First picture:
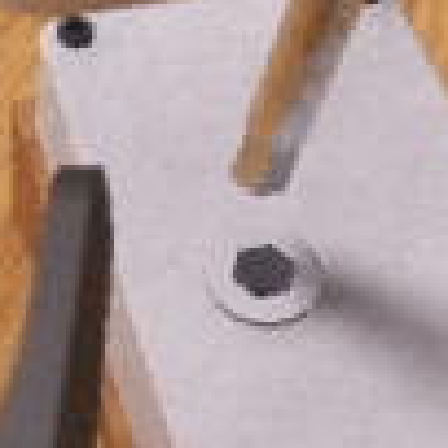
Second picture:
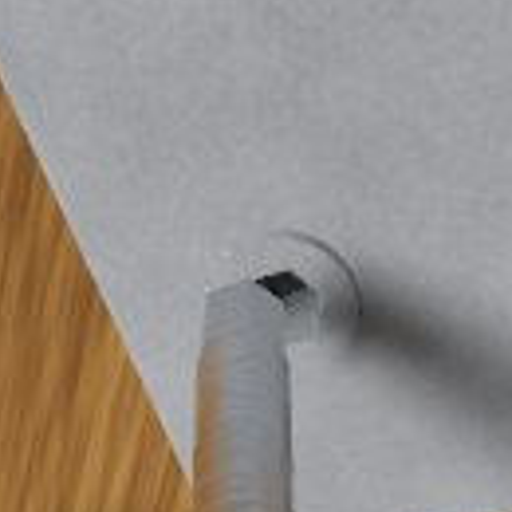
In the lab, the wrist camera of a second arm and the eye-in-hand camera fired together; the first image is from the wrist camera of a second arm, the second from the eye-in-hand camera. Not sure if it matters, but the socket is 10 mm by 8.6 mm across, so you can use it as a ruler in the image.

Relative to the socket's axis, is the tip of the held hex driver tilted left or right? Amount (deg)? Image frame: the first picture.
Left, 6.4°

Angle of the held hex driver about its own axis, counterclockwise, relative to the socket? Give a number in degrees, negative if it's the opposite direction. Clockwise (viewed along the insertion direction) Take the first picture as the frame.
1.9

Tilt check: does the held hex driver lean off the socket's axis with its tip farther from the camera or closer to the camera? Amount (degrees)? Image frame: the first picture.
Closer, 3.3°

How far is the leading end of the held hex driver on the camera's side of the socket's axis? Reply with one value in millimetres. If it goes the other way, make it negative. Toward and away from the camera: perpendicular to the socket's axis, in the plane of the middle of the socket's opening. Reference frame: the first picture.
-6.5

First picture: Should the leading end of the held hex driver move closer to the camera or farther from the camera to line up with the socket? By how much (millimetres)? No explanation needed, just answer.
Closer, 6.5 mm

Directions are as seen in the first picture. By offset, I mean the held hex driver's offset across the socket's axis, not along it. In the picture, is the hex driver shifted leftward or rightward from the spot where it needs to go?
It's shifted leftward.

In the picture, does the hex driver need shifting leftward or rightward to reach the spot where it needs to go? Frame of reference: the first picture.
It needs shifting rightward.
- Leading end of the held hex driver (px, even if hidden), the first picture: (258, 175)
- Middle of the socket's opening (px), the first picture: (264, 270)
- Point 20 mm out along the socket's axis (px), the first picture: (284, 183)
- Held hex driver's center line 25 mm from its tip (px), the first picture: (306, 51)
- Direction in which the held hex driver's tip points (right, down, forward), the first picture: [-0.28, 0.72, 0.63]
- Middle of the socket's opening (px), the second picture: (281, 310)
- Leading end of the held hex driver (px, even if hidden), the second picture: (242, 315)
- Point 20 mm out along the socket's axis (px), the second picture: (260, 420)
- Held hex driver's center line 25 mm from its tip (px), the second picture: (242, 459)
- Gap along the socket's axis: 12.5 mm
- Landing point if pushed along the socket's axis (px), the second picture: (256, 249)
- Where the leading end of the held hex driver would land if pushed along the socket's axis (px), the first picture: (246, 229)
